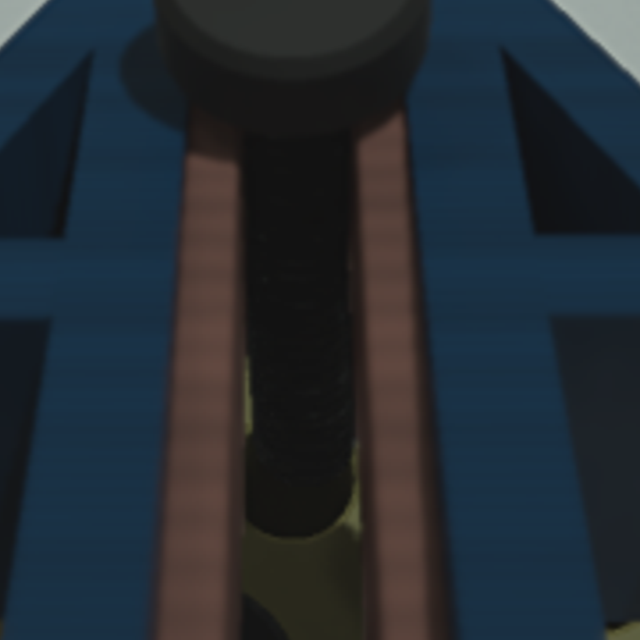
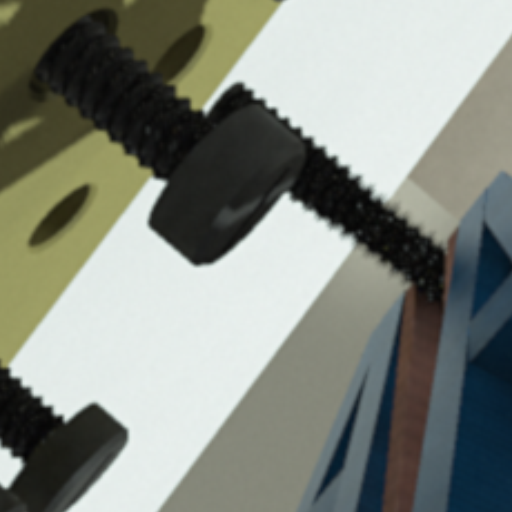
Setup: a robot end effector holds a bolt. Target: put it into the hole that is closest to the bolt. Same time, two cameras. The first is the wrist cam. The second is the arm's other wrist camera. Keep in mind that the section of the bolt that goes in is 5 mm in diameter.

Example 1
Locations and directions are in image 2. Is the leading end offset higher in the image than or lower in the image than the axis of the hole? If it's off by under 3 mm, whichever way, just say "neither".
neither

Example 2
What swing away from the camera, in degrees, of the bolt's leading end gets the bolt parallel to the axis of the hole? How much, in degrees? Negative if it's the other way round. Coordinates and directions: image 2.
2

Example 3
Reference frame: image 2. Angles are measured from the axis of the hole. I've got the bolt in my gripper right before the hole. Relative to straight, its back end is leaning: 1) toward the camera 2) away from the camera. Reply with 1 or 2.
2

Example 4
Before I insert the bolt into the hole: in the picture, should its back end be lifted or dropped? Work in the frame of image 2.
Dropped

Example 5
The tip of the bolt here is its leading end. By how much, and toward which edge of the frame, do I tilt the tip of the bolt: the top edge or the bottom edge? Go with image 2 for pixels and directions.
3° toward the top edge
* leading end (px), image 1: (304,441)
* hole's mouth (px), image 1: (291,474)
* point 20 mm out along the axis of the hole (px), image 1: (294,294)
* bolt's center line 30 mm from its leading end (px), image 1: (294,81)
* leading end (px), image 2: (220,105)
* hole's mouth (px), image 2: (179,61)
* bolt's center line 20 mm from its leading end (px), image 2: (438,274)
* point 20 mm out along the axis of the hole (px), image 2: (389,239)
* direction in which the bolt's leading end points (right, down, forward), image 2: [-0.79, -0.61, 0.00]
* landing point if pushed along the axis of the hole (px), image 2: (175,67)
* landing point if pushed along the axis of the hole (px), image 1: (303,475)
